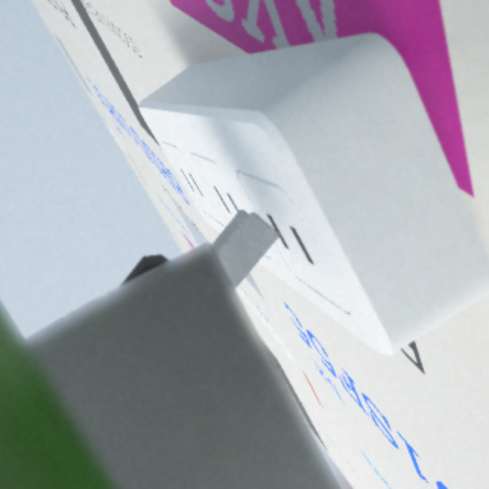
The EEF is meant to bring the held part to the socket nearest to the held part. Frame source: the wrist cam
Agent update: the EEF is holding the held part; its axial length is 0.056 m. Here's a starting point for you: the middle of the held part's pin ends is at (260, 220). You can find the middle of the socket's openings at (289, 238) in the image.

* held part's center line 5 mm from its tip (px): (241, 242)
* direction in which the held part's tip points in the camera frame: [0.62, -0.75, -0.22]
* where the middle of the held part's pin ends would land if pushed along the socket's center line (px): (271, 212)
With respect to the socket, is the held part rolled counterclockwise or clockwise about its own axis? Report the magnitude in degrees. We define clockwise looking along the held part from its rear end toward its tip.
10° counterclockwise
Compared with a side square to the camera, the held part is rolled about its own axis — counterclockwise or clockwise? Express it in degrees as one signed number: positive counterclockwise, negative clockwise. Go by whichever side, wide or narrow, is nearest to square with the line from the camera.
-10
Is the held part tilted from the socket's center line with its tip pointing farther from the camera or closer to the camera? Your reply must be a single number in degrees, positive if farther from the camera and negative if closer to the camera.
-6
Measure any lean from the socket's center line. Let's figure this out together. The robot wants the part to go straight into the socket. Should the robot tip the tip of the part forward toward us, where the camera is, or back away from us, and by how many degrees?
Back away from us, 6 degrees.
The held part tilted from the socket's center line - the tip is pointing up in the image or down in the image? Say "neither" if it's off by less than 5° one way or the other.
up
